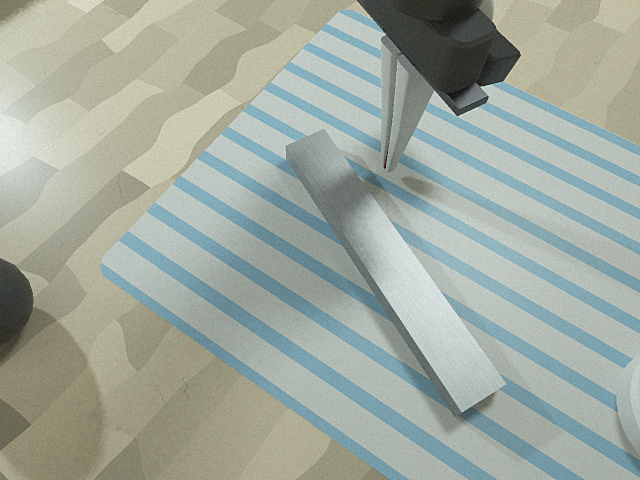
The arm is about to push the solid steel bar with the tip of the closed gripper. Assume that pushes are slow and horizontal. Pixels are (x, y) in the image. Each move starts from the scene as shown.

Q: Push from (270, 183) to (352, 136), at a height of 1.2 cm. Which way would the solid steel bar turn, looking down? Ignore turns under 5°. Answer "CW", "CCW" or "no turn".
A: CW

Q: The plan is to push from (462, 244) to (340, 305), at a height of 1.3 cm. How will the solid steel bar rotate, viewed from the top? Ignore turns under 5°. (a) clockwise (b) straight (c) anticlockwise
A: a

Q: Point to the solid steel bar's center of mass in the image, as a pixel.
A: (382, 257)
